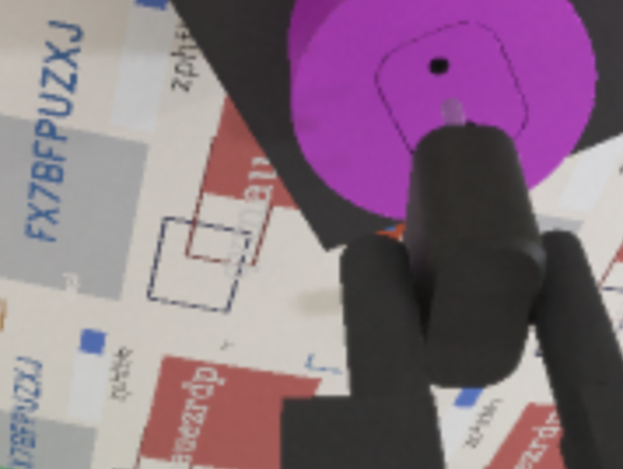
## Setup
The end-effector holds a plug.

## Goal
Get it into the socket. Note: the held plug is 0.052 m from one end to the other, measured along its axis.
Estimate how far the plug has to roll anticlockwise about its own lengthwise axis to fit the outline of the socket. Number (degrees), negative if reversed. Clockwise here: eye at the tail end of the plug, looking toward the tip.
27

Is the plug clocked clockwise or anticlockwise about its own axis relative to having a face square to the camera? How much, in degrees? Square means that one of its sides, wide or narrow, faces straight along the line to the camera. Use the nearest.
15 degrees clockwise

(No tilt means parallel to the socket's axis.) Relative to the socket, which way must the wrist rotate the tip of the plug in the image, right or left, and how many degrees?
Left, 3 degrees

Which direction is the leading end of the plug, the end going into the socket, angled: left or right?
right

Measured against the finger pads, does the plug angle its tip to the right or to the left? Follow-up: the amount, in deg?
2 degrees right

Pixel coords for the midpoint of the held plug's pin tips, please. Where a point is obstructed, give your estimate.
(446, 142)

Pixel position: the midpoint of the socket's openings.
(453, 98)

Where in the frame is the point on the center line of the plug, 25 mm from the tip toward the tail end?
(460, 220)

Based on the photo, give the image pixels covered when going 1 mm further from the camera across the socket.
3.7

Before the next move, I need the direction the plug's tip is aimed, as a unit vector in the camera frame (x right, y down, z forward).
[0.04, -0.55, 0.84]

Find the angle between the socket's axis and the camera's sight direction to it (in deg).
34

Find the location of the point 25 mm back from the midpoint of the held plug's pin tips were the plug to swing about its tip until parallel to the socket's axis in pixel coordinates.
(465, 217)

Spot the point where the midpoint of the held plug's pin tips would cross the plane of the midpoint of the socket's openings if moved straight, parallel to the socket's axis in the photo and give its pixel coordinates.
(435, 102)
